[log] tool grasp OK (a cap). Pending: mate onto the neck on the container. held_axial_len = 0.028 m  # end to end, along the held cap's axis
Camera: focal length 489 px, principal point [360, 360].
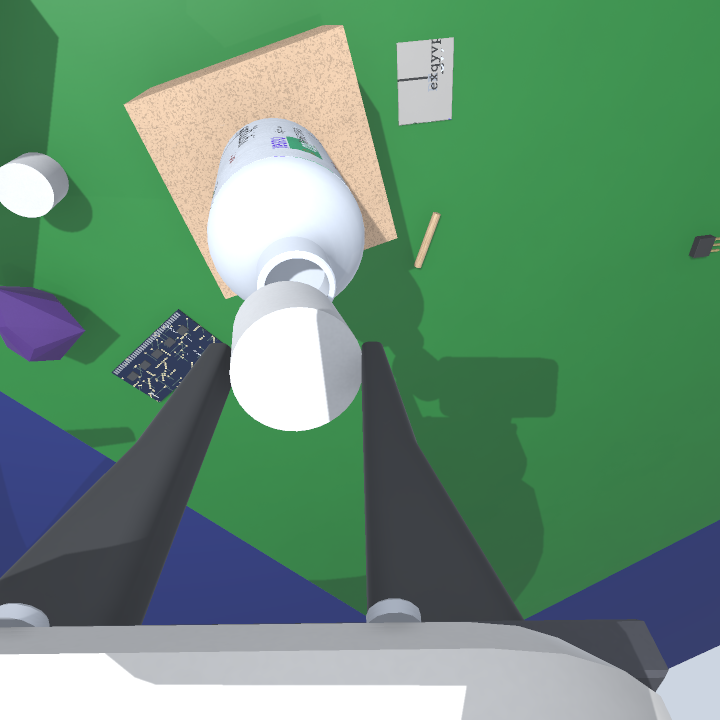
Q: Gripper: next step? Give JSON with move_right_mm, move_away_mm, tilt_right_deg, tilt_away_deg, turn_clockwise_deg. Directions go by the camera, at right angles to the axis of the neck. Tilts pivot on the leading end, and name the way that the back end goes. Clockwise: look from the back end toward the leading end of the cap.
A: {"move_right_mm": 4.4, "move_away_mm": -4.9, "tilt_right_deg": -3, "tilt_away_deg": 13, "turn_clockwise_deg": 0}
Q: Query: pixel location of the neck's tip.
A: [297, 289]
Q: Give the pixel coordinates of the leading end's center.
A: [288, 334]
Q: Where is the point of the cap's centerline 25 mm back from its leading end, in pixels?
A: [297, 367]
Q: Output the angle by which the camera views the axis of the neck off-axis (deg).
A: 26.0 degrees
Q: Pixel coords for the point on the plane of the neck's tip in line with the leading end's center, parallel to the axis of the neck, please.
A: [284, 305]
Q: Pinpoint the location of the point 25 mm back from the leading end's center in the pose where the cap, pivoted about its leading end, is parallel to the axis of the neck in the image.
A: [295, 390]
